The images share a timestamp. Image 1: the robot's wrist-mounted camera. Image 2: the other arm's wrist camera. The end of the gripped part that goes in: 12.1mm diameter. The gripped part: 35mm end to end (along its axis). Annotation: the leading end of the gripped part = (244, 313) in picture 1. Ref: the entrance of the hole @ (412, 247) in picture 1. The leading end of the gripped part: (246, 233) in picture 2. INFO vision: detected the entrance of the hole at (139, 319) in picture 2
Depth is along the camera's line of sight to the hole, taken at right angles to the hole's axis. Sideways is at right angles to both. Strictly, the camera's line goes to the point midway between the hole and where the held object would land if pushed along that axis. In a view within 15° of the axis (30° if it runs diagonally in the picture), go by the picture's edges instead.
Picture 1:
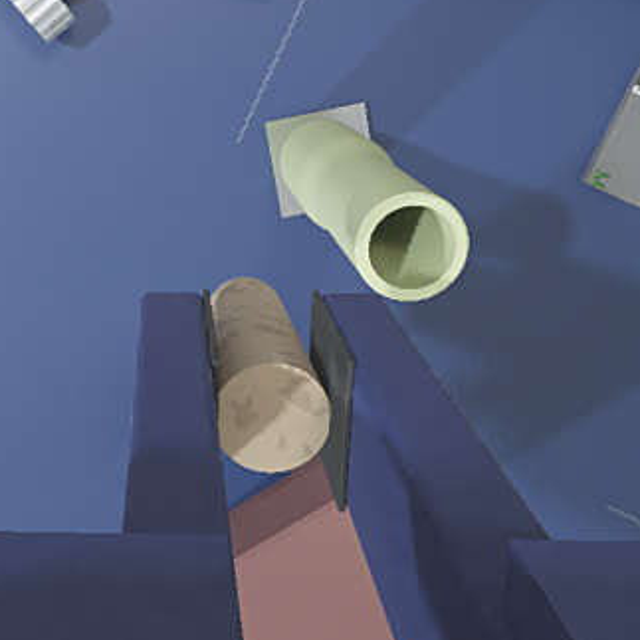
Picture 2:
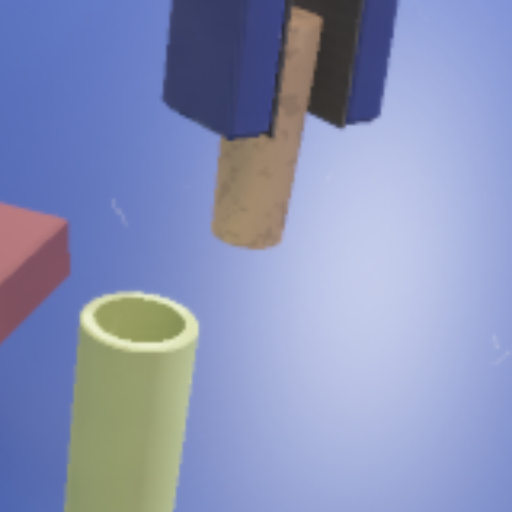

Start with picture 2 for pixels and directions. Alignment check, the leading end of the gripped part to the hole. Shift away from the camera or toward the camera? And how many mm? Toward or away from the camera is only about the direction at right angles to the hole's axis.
toward, 22.4 mm
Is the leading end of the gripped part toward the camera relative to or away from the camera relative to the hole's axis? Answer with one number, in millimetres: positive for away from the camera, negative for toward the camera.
22.4
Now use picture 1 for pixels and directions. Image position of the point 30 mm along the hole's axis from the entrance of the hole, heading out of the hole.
(480, 314)
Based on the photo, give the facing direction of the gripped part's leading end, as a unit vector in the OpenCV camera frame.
[0.04, -0.23, 0.97]
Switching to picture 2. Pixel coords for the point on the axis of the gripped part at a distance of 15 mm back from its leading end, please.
(260, 142)
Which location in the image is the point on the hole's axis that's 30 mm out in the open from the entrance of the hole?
(161, 116)
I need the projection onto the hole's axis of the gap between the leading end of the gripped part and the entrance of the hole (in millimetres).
5.1 mm
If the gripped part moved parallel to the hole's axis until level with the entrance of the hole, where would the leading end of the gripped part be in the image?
(242, 263)
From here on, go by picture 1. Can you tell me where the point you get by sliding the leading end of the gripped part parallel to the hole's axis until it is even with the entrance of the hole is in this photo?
(241, 302)
